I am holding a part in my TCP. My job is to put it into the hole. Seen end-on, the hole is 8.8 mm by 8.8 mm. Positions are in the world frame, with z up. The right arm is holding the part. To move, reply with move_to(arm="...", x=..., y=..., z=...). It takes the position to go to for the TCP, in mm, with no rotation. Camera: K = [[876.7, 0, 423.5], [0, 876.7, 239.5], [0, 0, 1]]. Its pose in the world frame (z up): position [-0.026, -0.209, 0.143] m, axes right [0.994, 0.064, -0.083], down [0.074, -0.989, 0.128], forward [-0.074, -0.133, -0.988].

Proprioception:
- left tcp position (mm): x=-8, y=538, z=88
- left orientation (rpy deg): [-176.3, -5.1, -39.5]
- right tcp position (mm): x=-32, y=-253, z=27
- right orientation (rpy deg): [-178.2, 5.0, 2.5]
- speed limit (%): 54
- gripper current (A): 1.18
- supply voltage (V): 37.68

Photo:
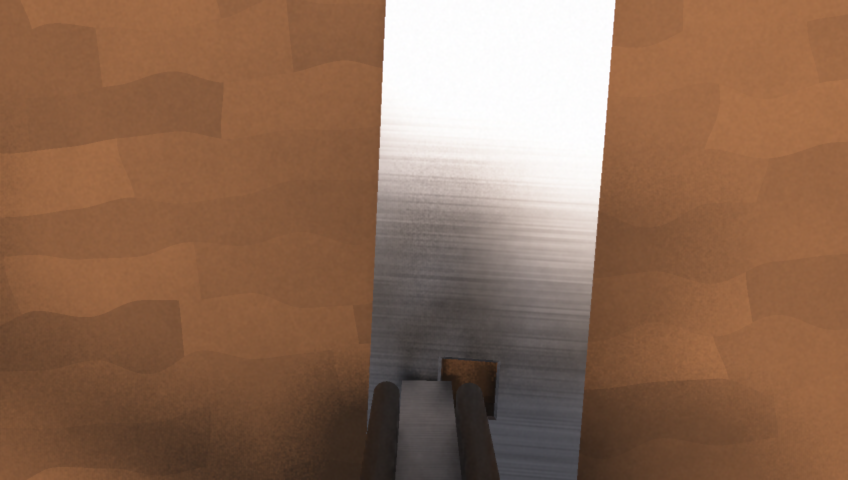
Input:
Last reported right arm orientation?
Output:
[-178.2, 5.0, 2.5]
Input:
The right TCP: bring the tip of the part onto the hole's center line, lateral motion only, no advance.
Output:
move_to(arm="right", x=-26, y=-250, z=27)
